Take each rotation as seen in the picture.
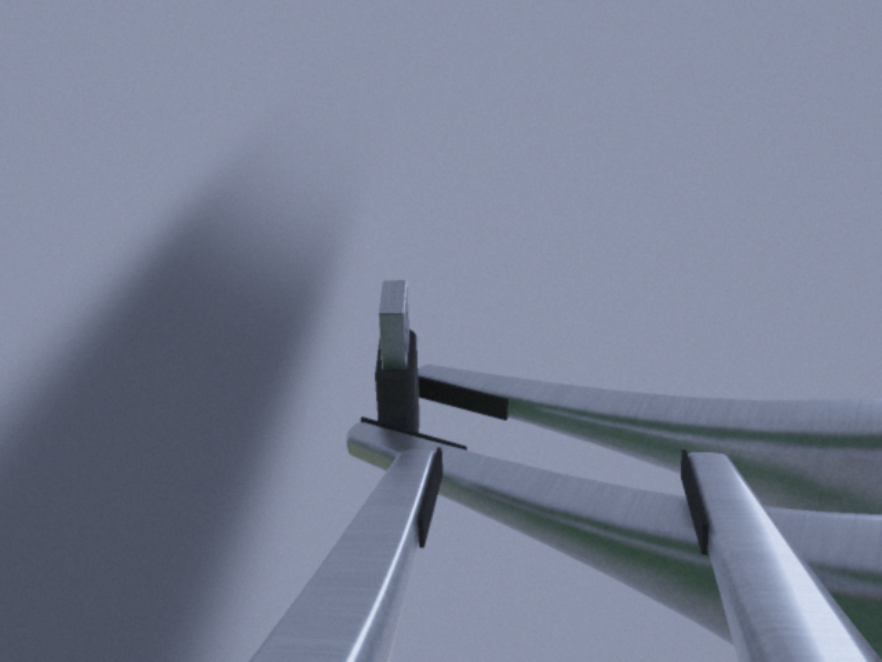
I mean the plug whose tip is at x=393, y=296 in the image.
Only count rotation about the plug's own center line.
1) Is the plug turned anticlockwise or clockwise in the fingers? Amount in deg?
26 degrees anticlockwise
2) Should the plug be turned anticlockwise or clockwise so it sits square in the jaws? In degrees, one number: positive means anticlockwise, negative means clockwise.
-26
